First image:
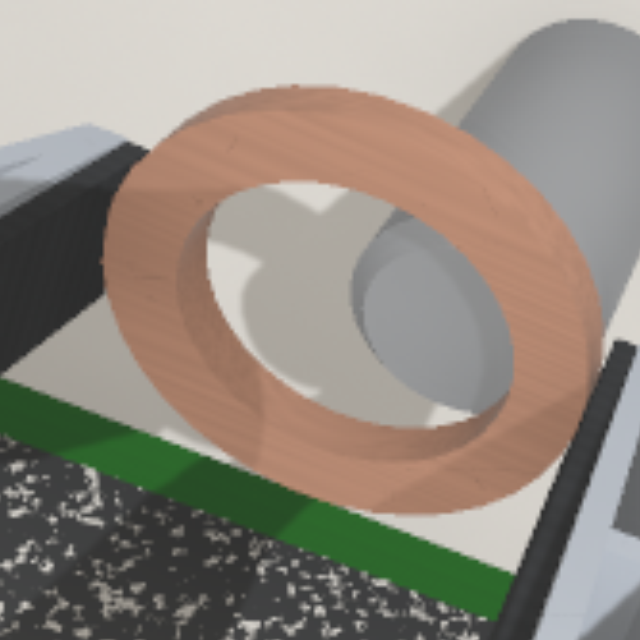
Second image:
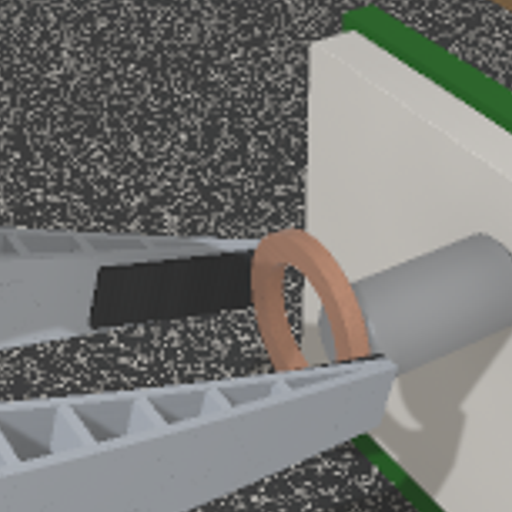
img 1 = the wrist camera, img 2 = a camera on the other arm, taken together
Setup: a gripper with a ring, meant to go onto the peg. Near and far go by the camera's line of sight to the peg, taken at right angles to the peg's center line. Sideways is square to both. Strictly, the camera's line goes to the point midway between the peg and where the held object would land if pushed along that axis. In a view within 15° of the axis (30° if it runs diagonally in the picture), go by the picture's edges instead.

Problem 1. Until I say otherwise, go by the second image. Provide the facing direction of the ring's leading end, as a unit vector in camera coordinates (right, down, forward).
[0.91, -0.21, 0.37]
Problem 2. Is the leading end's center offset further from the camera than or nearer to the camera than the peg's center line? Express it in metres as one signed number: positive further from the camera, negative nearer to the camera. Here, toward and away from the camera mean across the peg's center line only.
0.0057
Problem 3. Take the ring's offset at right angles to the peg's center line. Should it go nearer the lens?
Yes
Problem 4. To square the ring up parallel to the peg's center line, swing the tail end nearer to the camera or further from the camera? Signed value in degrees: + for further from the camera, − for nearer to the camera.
-1
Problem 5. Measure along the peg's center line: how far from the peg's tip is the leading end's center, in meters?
0.0006 m
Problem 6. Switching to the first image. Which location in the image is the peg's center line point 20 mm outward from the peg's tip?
(361, 511)
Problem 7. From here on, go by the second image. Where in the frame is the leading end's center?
(317, 321)
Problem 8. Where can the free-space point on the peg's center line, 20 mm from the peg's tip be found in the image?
(257, 376)
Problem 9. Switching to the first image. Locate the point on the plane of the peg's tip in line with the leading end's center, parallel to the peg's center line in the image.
(372, 293)
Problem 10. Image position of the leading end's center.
(369, 298)
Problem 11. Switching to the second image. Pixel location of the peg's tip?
(342, 342)
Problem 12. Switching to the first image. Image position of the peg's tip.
(464, 334)
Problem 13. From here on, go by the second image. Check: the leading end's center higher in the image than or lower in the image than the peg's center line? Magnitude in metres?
Higher, 0.0061 m
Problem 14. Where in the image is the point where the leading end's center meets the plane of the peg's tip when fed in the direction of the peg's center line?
(320, 320)
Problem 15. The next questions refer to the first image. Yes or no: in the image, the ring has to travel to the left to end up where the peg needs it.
No
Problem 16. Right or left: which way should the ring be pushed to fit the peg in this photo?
It should be pushed to the right.
